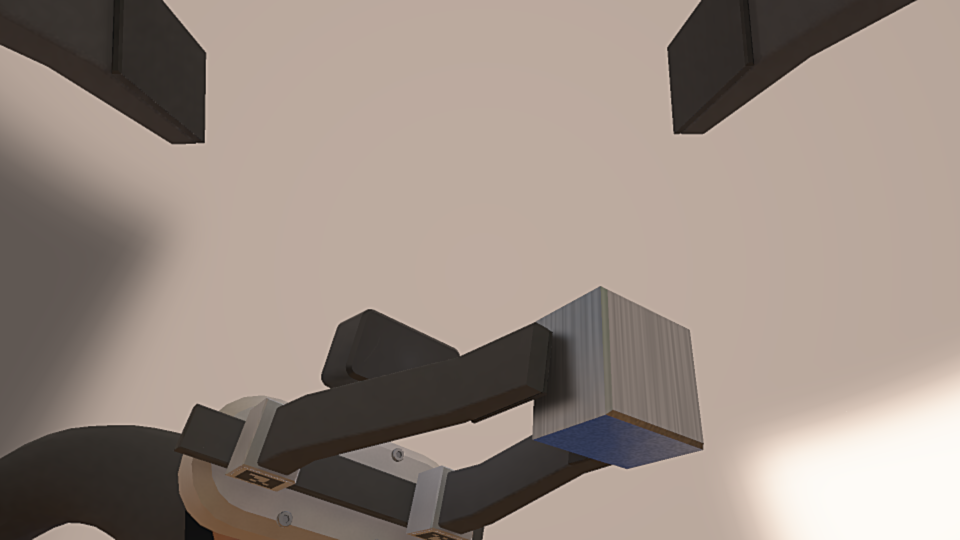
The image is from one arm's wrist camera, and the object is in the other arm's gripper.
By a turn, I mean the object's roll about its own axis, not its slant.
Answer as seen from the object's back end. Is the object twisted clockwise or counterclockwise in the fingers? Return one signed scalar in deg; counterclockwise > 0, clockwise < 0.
-5.6
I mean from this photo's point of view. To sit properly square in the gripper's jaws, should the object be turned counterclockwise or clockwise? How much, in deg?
5.6° clockwise
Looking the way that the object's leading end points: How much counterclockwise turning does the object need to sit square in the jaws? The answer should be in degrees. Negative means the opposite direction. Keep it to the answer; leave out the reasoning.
+5.6
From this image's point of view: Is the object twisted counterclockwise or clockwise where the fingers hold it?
counterclockwise
